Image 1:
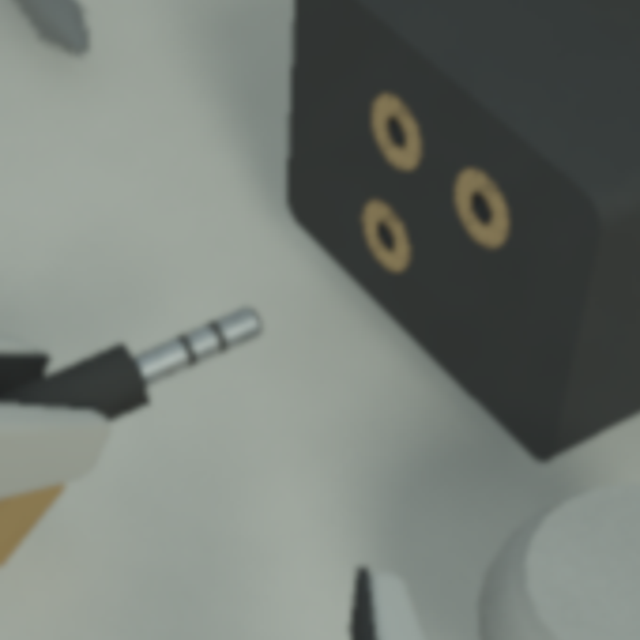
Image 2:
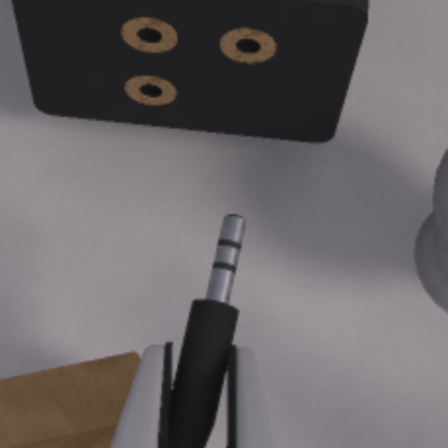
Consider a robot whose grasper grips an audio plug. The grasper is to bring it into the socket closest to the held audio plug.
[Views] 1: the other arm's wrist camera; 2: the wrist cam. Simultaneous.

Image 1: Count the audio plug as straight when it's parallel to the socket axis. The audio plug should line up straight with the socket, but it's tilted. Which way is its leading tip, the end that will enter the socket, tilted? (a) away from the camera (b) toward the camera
b
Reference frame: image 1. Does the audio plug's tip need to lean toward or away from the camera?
It needs to lean away from the camera.
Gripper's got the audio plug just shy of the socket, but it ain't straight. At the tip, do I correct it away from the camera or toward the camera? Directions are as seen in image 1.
Away
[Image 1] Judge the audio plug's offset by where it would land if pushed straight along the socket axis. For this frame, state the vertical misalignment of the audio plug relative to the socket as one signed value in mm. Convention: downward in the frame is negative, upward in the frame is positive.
-1 mm
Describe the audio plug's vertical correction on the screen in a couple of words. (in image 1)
Move it up
